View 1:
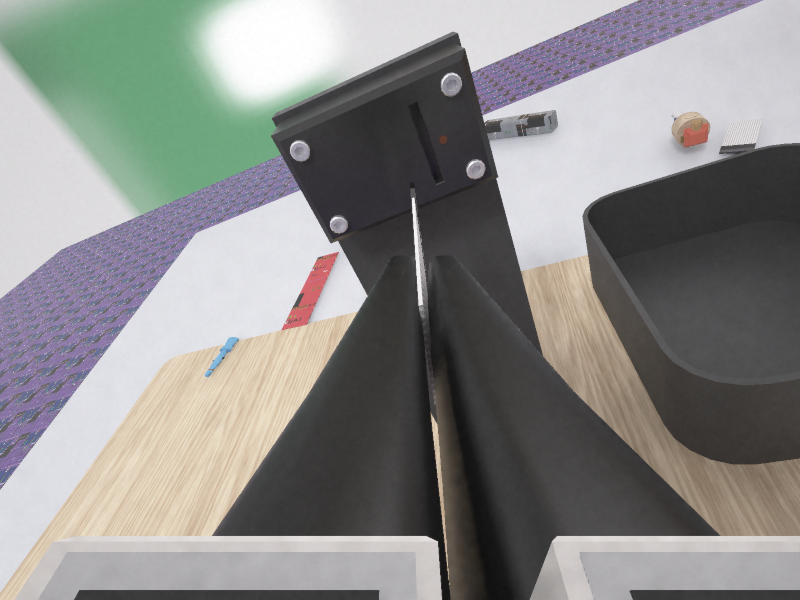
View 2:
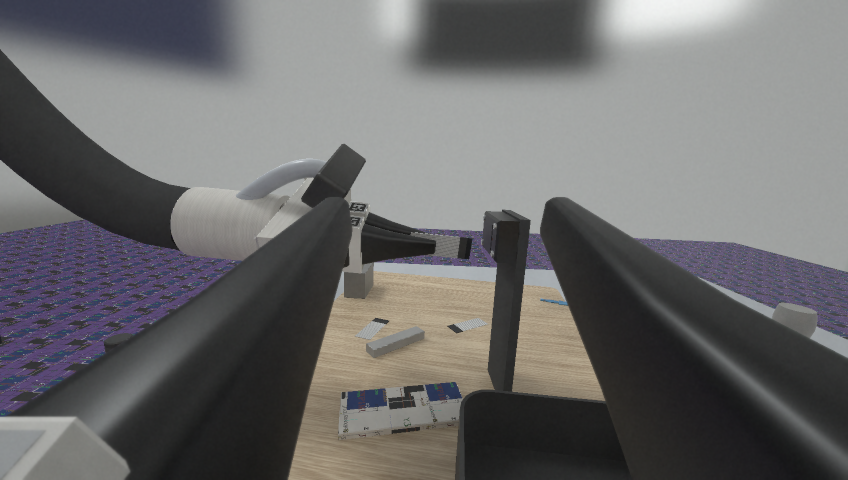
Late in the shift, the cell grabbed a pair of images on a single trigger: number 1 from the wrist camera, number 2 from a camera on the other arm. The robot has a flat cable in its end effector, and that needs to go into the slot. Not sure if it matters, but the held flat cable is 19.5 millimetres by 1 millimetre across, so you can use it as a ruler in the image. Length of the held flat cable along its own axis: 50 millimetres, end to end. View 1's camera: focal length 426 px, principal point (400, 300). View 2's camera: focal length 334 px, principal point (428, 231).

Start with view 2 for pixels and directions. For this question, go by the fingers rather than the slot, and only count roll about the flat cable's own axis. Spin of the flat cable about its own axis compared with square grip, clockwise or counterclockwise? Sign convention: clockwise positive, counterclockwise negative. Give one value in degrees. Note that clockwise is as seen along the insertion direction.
-9
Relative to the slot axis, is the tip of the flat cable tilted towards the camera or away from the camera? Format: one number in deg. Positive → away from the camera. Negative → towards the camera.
-3
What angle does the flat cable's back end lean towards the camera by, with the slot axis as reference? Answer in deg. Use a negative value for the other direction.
-3
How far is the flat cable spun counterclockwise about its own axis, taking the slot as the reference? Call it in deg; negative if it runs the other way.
-13
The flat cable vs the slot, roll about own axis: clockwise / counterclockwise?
Clockwise
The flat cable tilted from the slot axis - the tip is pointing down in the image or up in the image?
Down
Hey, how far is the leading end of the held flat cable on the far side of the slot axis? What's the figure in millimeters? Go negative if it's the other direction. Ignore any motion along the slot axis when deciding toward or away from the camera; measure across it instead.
11.0
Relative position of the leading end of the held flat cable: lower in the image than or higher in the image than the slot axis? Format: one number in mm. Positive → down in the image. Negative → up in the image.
9.4
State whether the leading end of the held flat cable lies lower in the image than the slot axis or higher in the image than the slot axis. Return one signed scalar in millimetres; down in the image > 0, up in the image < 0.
9.4
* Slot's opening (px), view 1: (427, 145)
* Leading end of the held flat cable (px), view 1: (417, 221)
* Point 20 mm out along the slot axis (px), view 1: (438, 171)
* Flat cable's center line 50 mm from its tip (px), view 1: (429, 358)
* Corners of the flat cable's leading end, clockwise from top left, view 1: (409, 182), (414, 182), (424, 256), (420, 256)
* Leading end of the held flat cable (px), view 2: (470, 248)
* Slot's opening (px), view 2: (491, 238)
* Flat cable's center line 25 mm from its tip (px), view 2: (440, 245)
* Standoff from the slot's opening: 14.4 mm
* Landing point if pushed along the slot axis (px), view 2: (488, 249)
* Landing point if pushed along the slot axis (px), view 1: (412, 198)
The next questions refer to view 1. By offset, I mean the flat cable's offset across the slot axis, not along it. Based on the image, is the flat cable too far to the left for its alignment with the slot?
Yes
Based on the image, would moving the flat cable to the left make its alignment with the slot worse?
Yes
